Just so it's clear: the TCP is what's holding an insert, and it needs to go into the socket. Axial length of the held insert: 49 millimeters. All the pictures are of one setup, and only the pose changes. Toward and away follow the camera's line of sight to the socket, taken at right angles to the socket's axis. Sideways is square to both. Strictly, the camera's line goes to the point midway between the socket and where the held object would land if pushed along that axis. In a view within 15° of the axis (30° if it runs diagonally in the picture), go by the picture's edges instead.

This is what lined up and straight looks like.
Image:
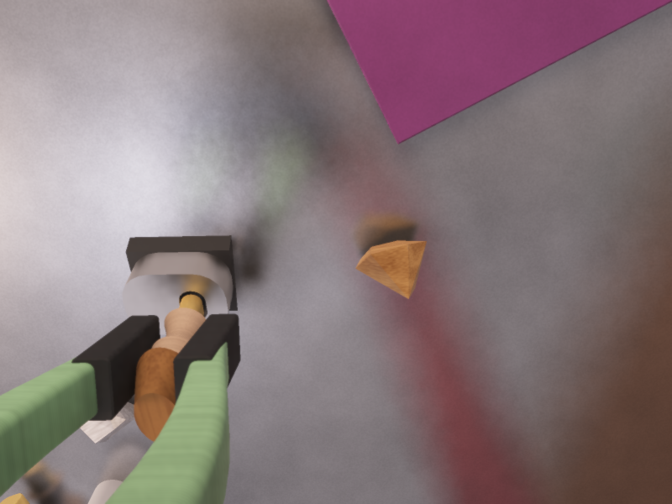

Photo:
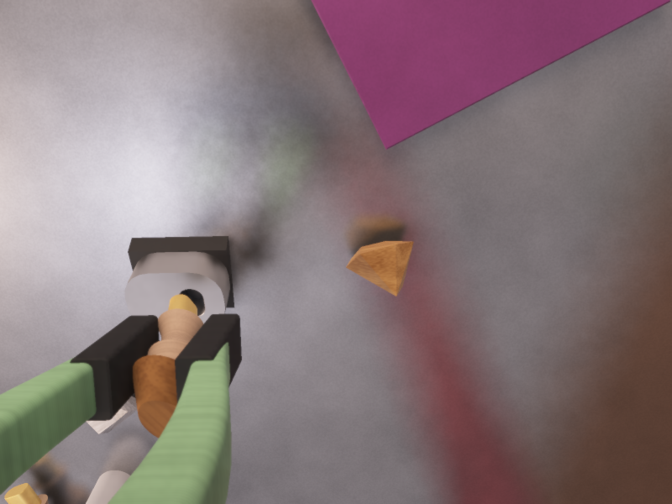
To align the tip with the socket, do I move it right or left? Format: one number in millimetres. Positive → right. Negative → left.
2.5

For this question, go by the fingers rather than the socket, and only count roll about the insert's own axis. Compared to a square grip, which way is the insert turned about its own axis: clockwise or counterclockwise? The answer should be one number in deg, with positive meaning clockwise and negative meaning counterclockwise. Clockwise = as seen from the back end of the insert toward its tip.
-23

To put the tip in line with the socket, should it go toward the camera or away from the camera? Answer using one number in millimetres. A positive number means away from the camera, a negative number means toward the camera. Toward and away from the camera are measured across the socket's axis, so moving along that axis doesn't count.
6.1
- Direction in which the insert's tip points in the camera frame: [-0.12, -0.59, 0.80]

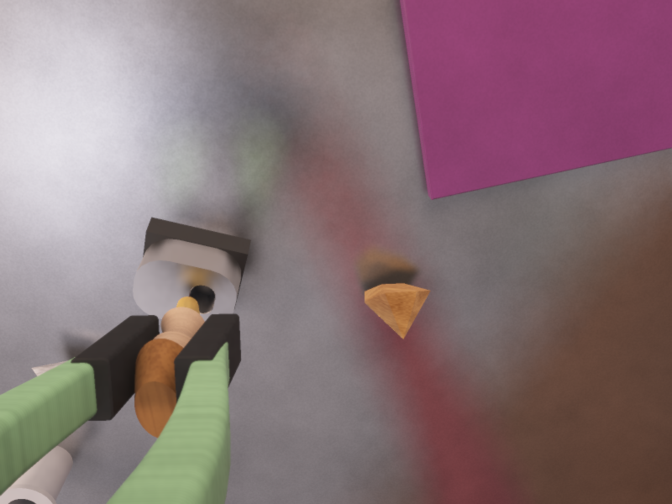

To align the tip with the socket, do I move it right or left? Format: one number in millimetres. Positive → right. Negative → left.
3.2

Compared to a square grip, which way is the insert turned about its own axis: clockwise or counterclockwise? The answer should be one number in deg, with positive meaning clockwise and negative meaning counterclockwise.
0

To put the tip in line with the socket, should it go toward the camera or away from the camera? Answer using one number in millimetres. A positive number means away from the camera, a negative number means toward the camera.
-1.8
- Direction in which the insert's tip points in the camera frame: [-0.06, -0.48, 0.88]

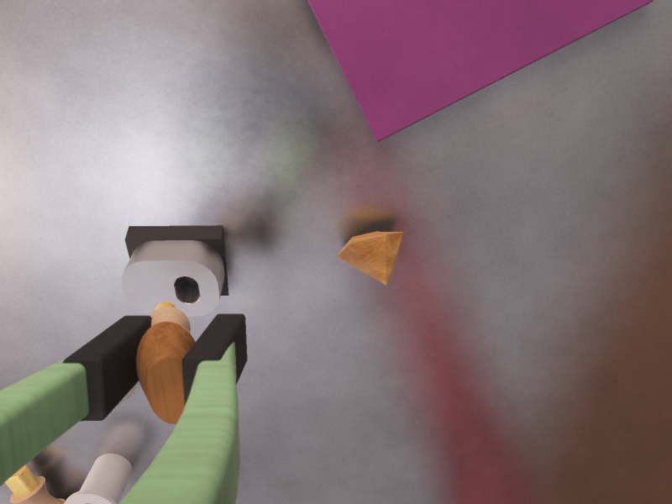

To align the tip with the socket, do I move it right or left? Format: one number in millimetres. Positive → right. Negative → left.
4.0

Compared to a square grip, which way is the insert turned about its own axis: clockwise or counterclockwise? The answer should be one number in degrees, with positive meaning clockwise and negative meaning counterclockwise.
-2

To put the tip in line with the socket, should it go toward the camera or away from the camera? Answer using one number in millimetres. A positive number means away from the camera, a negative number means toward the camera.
0.6
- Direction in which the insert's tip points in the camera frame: [-0.30, -0.32, 0.90]

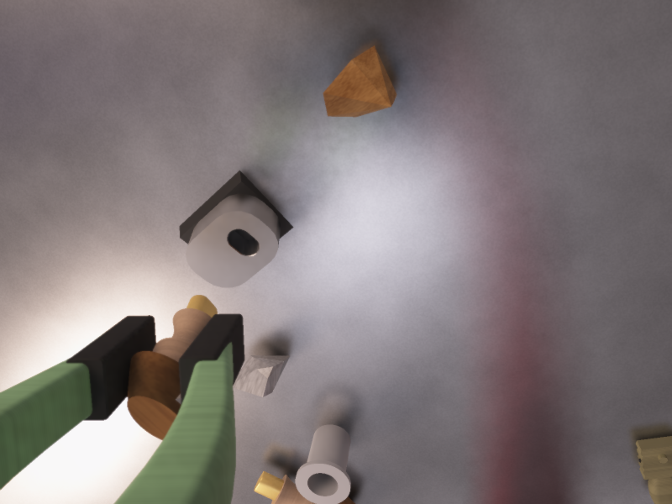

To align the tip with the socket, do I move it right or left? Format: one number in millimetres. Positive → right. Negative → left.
8.0

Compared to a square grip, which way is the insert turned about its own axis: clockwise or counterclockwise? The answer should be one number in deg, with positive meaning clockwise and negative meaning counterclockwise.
-30

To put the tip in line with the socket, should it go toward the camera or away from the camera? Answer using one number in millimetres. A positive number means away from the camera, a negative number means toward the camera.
-12.8
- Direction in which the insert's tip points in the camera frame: [0.08, -0.57, 0.82]

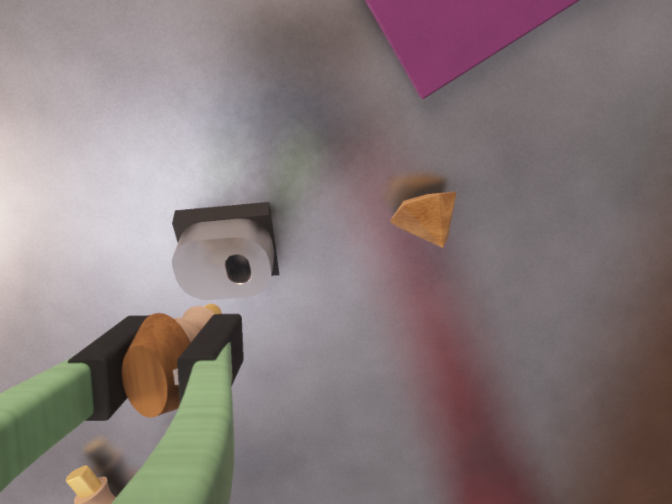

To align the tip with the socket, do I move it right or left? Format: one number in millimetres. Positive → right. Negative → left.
4.5

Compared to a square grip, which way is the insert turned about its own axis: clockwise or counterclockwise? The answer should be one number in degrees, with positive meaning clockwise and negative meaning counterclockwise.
-3

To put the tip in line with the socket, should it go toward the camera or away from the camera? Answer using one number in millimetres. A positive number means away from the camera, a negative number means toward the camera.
-10.9
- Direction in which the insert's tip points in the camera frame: [0.18, -0.24, 0.95]

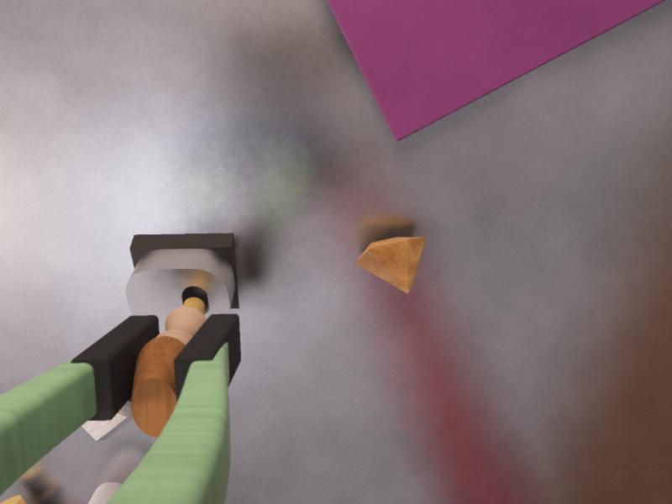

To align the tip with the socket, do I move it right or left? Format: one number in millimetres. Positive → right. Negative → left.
-0.6

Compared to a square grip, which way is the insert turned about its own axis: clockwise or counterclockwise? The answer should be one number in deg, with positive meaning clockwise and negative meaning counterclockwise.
9

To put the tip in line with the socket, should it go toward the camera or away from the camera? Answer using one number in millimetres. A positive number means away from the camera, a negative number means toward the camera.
-1.5
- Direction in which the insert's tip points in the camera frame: [0.00, -0.46, 0.89]

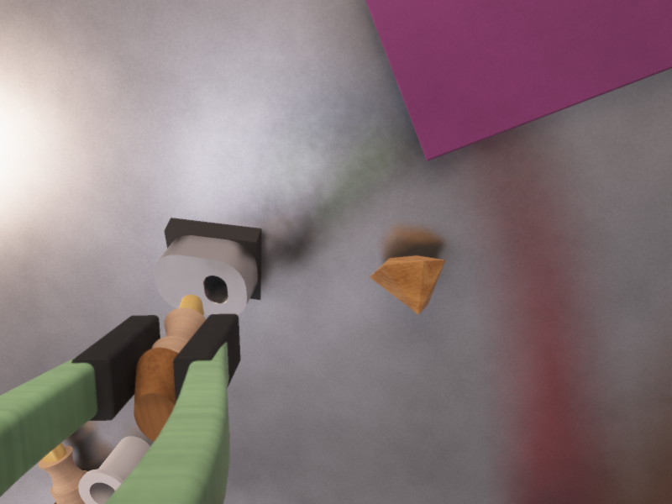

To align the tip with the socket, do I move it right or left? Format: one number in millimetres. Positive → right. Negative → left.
3.9

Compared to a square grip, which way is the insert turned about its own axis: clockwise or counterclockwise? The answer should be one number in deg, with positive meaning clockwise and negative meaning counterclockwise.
0

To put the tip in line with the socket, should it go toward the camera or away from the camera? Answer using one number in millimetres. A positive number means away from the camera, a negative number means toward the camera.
1.4
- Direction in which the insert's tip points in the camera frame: [-0.01, -0.56, 0.83]
